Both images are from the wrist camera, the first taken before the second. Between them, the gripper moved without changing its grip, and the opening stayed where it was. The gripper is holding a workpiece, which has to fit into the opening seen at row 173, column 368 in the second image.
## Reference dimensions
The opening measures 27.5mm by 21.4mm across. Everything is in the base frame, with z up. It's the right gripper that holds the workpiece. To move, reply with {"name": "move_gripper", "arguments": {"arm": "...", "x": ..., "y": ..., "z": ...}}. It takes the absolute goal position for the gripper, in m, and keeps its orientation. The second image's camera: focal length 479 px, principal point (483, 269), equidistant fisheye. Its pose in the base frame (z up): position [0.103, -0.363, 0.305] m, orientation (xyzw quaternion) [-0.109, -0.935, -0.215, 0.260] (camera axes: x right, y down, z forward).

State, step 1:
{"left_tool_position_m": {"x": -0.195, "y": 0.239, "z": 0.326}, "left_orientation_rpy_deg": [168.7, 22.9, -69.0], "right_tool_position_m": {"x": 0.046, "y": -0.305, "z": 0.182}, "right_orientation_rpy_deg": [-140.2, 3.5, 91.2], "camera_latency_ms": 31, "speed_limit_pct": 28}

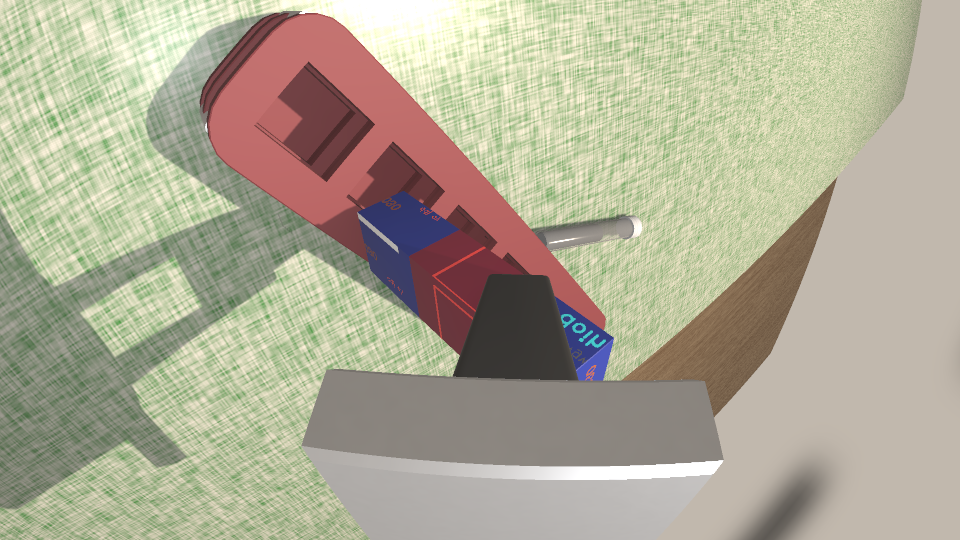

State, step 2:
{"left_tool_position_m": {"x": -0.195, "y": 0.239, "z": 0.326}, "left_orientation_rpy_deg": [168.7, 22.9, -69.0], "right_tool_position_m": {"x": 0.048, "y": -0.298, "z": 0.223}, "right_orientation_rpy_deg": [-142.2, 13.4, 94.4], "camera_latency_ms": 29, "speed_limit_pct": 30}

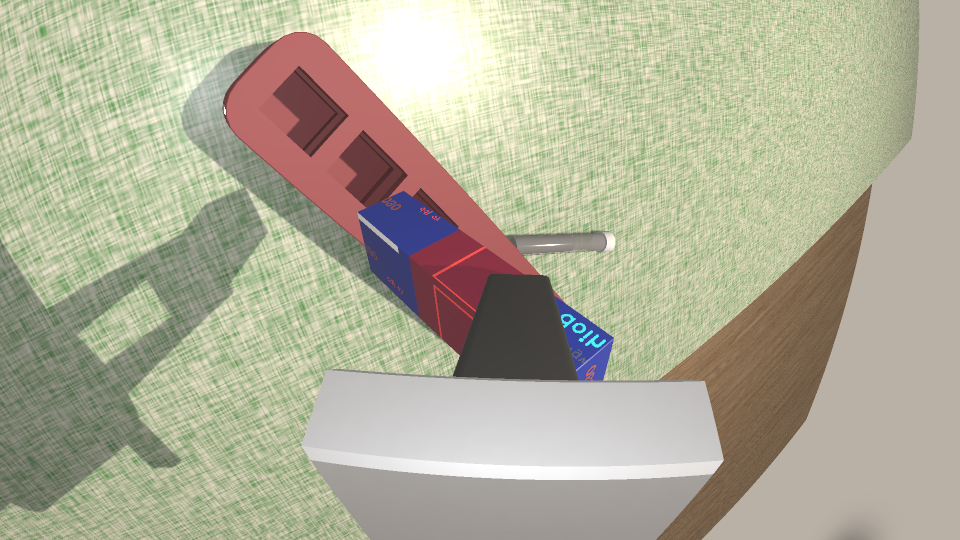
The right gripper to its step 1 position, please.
{"name": "move_gripper", "arguments": {"arm": "right", "x": 0.046, "y": -0.305, "z": 0.182}}

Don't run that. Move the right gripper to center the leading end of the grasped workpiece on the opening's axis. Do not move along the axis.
{"name": "move_gripper", "arguments": {"arm": "right", "x": 0.037, "y": -0.306, "z": 0.223}}
